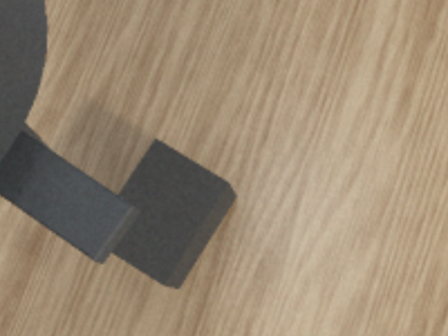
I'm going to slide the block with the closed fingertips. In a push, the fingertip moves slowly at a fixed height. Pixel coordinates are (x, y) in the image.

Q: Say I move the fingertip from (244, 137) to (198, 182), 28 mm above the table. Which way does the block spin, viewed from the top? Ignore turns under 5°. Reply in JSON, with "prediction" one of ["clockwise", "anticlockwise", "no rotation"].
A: {"prediction": "no rotation"}
